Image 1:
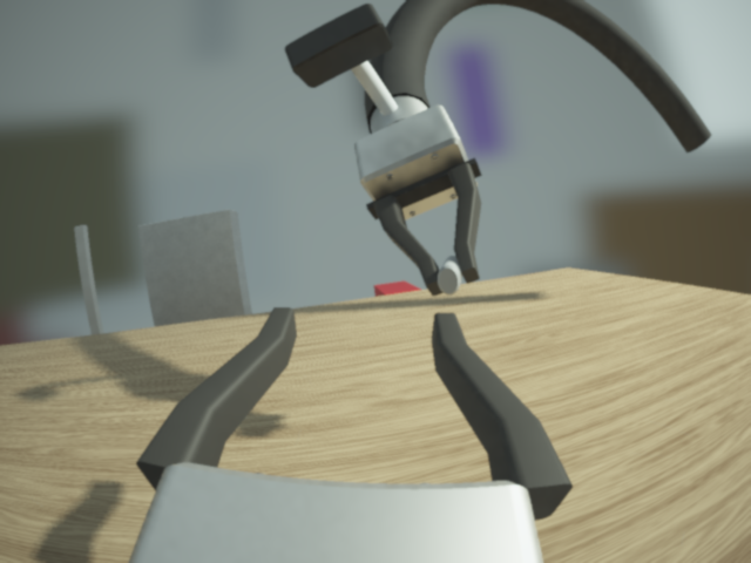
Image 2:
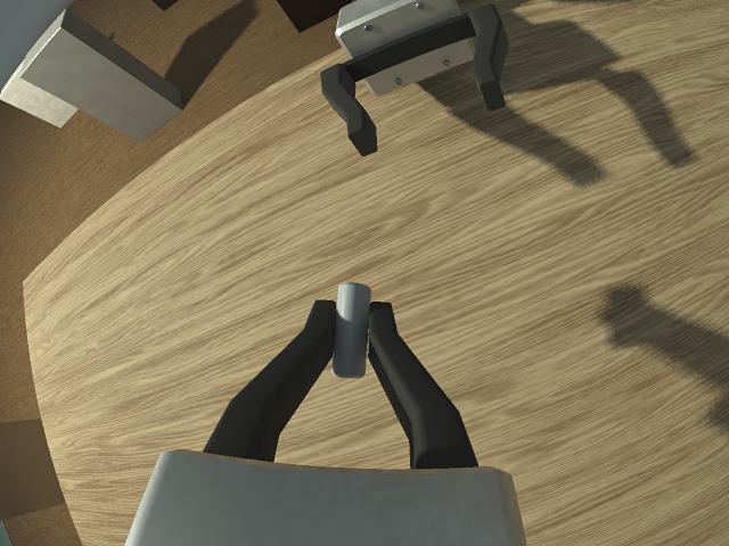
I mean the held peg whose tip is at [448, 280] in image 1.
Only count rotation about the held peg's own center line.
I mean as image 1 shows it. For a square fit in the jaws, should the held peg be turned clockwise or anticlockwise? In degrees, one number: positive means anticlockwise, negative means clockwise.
+16
